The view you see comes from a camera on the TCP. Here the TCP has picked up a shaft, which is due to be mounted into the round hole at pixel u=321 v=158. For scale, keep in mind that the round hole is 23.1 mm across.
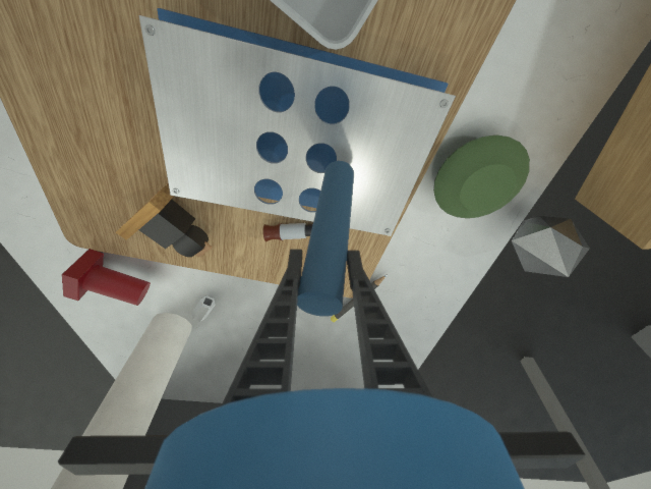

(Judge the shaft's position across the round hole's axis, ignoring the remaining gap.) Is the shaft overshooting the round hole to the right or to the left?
right
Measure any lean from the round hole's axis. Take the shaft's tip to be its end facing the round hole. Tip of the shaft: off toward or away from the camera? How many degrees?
Toward, 8°
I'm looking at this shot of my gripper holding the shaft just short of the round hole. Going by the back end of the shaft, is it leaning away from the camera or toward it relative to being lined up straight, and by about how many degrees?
Away from the camera, 8°
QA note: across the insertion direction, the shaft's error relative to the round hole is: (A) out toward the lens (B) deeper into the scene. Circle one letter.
B
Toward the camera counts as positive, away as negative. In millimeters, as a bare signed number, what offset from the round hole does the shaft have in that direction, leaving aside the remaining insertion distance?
-5.6
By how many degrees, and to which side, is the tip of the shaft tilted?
6° to the right
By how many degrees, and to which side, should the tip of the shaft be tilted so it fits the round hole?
6° to the left
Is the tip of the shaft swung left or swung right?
It's swung right.
